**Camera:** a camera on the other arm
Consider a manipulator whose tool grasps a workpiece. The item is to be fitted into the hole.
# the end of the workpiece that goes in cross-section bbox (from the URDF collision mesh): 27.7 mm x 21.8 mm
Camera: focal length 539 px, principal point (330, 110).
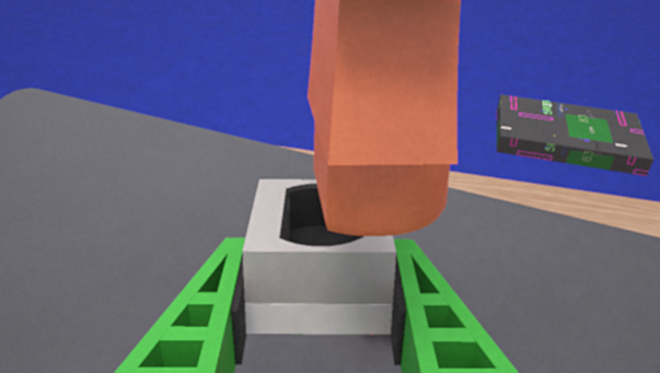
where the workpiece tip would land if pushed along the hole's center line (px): (358, 322)
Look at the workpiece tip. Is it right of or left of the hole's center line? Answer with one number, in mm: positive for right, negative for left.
9
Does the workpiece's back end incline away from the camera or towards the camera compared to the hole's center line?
away
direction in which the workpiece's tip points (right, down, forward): [-0.03, 0.97, 0.26]
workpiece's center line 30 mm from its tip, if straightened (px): (371, 27)
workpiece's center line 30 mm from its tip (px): (373, 25)
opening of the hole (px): (320, 211)
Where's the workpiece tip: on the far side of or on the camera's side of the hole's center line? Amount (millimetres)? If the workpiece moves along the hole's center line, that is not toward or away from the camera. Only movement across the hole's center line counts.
camera's side, 40 mm
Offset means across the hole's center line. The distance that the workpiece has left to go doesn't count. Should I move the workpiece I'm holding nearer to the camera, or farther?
I should move it farther.
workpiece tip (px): (364, 199)
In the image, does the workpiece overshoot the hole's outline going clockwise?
No.
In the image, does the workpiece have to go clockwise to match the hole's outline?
Yes.
